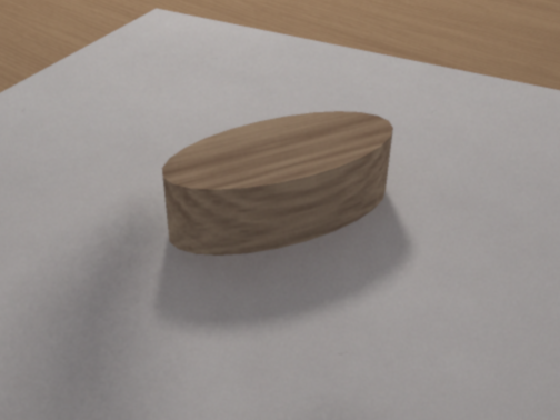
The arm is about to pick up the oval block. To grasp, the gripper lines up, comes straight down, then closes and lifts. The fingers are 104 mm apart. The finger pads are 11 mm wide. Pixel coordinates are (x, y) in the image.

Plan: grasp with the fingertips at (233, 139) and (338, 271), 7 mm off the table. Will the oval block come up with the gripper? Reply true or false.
true
